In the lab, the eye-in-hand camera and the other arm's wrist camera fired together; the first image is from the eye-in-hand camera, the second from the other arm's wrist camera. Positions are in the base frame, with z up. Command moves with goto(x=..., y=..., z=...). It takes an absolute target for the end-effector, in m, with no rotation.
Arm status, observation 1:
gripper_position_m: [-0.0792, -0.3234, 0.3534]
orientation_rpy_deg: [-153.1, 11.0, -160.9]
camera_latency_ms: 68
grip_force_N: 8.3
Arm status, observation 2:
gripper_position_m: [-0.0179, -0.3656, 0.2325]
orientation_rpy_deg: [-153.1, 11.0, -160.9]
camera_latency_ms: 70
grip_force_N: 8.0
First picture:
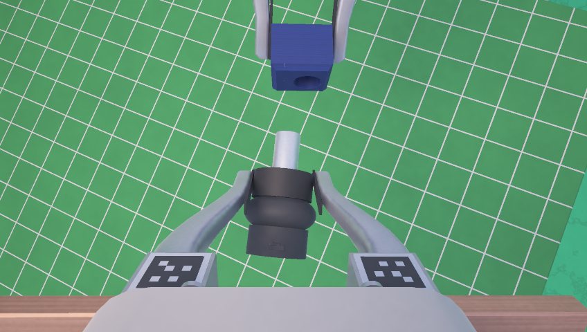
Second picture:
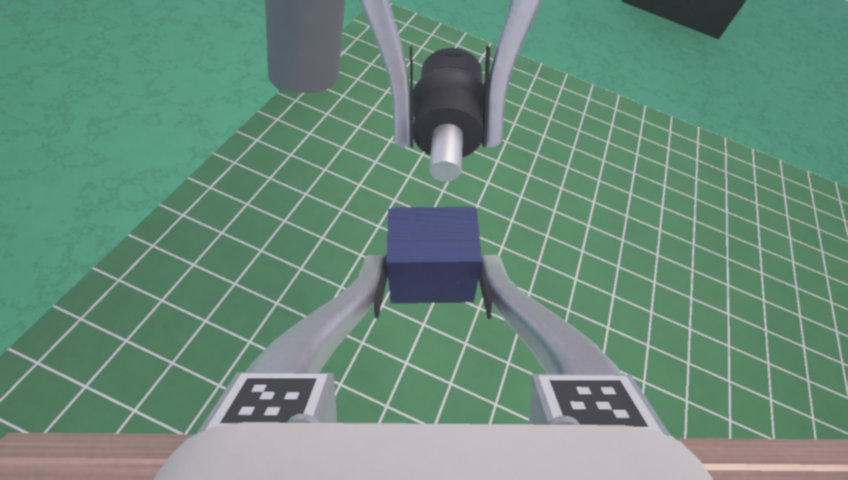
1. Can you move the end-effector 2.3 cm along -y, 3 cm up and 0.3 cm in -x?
goto(x=-0.0209, y=-0.3886, z=0.2625)
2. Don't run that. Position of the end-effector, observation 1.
[-0.0792, -0.3234, 0.3534]
